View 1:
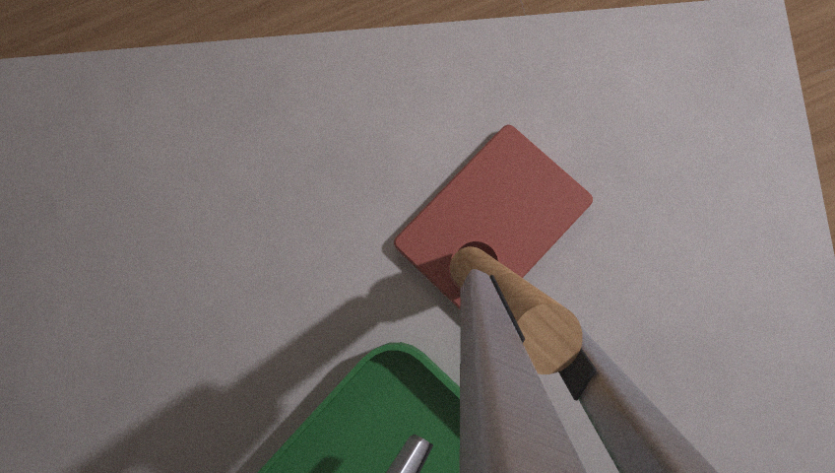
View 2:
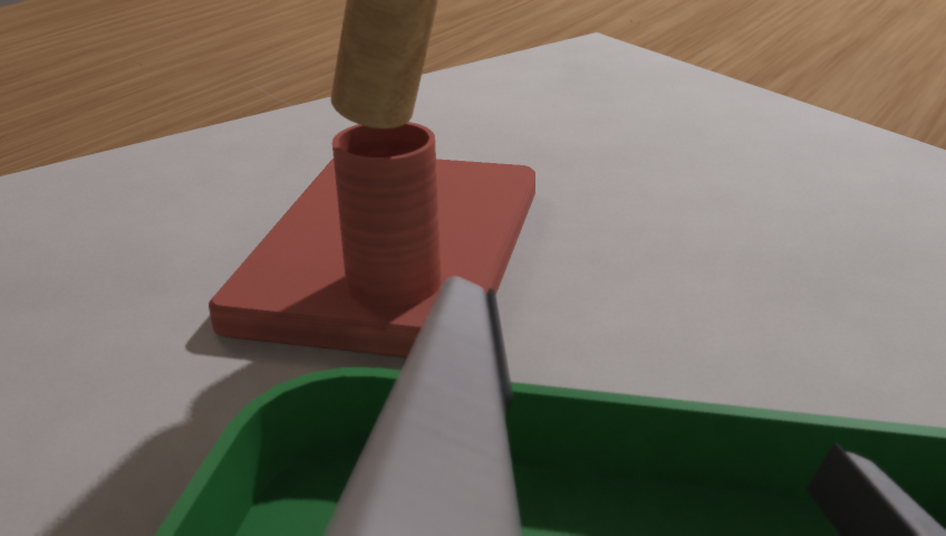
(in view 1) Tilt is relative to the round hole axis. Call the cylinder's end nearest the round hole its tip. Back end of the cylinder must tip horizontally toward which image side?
Left
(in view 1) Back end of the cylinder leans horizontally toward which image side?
Right
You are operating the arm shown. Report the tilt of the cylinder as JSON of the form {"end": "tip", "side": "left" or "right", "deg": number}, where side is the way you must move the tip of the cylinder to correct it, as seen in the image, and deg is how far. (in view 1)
{"end": "tip", "side": "right", "deg": 7}
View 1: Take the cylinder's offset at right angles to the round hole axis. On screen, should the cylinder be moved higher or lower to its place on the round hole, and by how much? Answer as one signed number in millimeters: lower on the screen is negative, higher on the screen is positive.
+2 mm
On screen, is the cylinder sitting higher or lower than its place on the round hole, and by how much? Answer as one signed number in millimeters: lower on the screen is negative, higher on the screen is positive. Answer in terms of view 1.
-2 mm
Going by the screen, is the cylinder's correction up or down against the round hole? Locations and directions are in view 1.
The correction is up on the screen.
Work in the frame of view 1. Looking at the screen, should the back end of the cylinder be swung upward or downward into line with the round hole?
upward
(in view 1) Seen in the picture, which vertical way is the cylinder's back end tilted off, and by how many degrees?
Down, 16°
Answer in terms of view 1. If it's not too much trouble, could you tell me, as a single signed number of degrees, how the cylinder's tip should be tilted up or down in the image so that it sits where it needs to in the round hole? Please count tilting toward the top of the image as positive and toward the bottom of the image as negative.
-16°
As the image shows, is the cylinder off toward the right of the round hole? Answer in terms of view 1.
No
